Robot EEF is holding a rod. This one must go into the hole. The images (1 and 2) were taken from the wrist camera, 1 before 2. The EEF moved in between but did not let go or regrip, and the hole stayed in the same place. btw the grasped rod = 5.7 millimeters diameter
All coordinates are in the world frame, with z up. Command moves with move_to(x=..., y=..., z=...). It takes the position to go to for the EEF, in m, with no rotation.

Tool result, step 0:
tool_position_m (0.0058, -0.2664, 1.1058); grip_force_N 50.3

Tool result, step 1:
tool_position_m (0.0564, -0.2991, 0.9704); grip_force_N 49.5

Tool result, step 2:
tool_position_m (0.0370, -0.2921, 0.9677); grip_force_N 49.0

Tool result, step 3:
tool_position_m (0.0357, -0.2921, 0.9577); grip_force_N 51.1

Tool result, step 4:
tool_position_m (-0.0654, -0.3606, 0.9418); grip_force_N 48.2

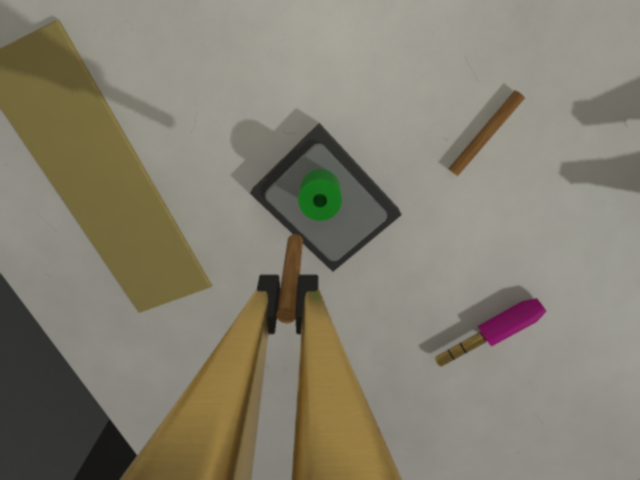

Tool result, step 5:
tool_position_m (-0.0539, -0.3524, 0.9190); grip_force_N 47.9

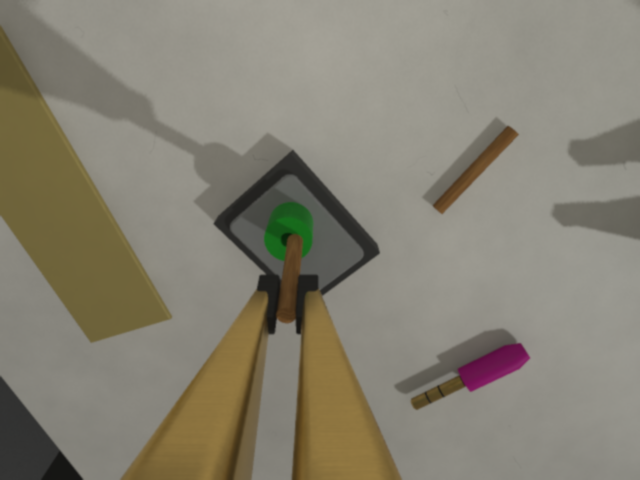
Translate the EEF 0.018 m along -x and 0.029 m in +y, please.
move_to(x=-0.0719, y=-0.3234, z=0.9190)
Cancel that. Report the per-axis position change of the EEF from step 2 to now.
(-0.0909, -0.0603, -0.0487)
